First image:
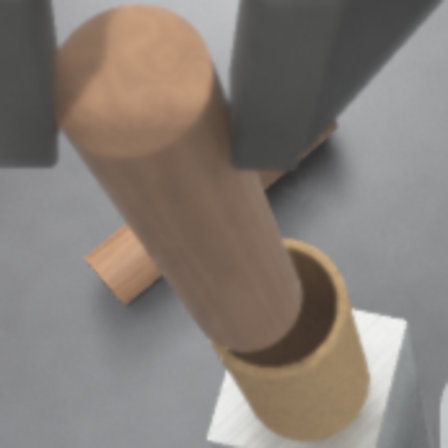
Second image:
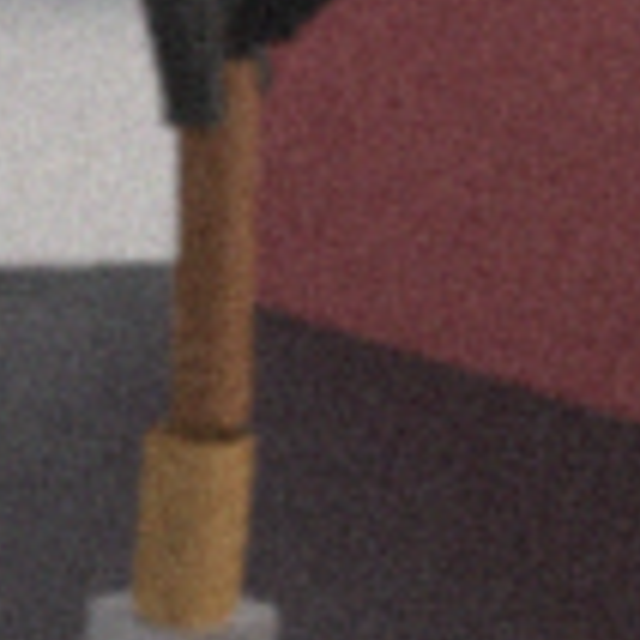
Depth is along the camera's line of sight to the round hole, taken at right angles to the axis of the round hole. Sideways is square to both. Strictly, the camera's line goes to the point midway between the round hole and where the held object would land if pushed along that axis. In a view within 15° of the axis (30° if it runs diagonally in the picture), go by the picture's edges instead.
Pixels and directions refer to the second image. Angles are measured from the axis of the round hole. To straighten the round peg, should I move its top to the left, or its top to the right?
Top to the right

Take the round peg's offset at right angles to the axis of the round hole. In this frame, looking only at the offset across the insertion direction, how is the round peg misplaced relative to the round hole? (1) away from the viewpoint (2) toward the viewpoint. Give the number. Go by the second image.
1

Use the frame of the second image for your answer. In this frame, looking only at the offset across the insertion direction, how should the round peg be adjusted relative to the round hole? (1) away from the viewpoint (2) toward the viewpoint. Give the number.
2

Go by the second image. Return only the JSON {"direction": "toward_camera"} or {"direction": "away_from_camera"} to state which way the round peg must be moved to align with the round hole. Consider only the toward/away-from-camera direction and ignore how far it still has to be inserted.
{"direction": "toward_camera"}

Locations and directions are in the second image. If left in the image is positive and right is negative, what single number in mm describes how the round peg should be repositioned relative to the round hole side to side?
+1.6 mm

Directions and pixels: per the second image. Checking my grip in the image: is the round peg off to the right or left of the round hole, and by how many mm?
Right, 1.6 mm
